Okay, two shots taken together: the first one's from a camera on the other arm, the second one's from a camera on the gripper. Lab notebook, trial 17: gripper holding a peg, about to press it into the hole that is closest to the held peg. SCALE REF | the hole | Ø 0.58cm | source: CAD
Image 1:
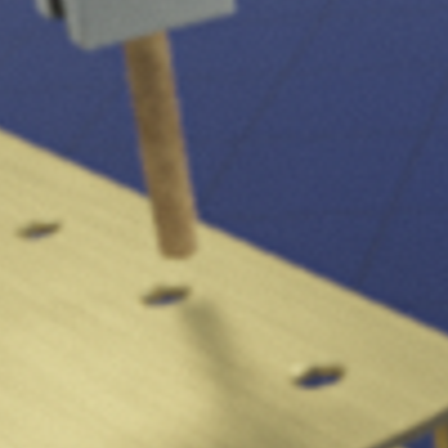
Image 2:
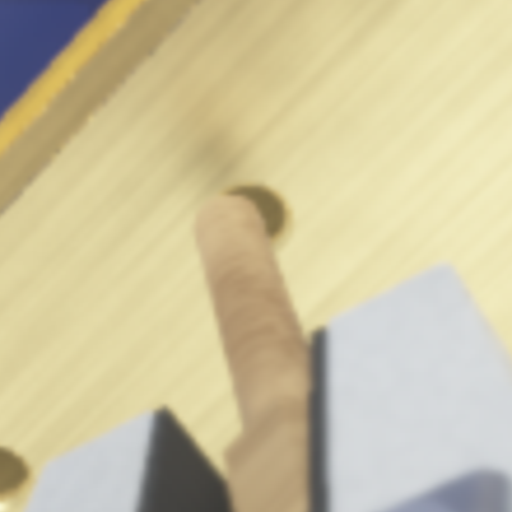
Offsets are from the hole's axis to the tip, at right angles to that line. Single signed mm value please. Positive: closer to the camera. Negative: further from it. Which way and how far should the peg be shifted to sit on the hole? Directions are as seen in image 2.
-2.3

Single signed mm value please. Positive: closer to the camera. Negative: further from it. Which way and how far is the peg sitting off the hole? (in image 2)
2.3

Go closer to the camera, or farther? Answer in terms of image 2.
Farther.

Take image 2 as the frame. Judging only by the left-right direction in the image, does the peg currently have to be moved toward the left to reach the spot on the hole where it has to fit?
No

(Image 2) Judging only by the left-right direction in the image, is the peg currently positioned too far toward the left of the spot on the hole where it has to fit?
Yes

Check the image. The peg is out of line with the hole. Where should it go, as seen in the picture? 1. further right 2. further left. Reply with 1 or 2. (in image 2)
1

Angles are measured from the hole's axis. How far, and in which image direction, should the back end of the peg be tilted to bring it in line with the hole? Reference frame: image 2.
8.0° to the left

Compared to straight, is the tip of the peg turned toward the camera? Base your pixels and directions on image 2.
No

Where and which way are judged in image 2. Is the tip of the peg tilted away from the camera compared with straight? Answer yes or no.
yes
